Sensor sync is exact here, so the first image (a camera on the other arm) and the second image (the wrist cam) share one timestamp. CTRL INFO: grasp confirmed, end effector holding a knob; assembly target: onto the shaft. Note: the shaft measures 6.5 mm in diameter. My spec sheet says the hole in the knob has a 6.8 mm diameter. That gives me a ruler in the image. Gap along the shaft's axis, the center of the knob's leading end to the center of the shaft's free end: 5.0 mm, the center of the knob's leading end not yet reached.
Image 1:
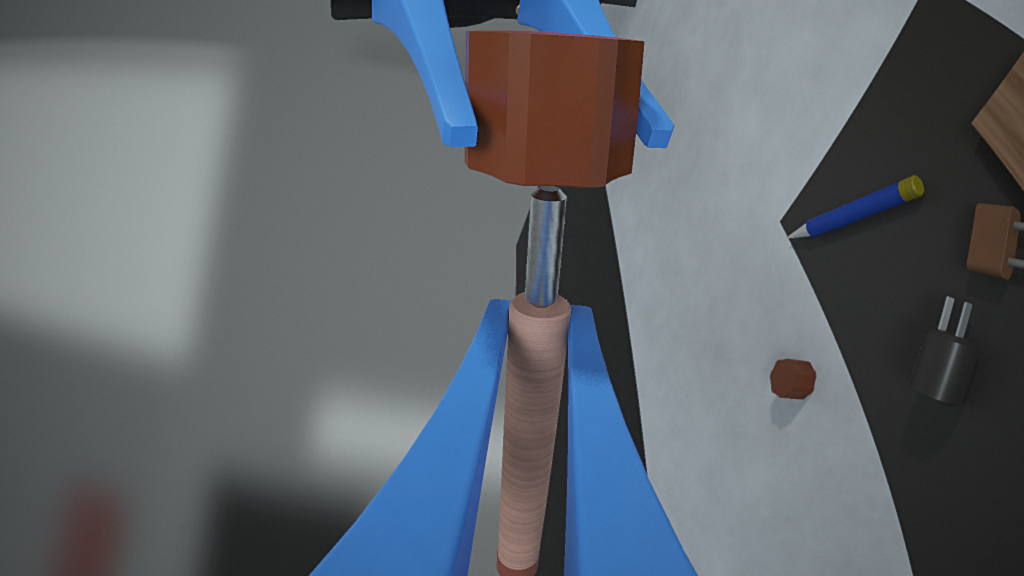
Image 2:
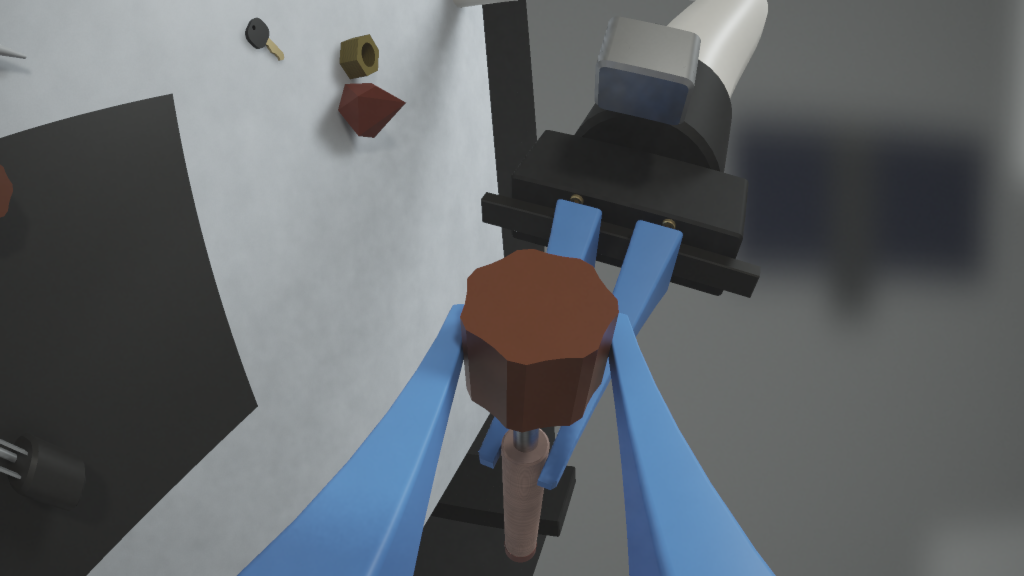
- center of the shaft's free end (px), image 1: (549, 188)
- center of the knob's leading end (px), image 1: (548, 163)
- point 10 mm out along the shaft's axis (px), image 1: (553, 134)
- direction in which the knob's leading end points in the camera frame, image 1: [-0.03, 0.88, 0.48]
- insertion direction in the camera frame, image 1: [-0.04, 0.88, 0.47]
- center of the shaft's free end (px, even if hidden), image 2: (527, 393)
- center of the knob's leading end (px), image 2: (533, 374)
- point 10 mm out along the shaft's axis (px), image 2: (528, 366)
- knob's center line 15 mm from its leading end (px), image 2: (537, 328)
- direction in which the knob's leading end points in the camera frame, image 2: [-0.02, 0.71, 0.71]
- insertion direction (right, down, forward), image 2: [0.00, 0.70, 0.71]
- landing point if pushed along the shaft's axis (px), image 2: (532, 387)
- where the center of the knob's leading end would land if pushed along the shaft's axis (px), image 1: (546, 190)

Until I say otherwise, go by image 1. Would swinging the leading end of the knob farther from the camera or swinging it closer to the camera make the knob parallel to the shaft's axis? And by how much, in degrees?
1 deg closer

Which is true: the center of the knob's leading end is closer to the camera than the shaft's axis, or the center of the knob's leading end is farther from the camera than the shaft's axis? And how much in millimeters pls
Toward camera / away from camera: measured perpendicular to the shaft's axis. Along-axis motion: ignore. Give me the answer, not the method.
2 mm closer

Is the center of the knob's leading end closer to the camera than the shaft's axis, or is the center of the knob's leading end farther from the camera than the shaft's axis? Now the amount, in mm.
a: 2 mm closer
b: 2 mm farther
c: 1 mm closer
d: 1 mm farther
a
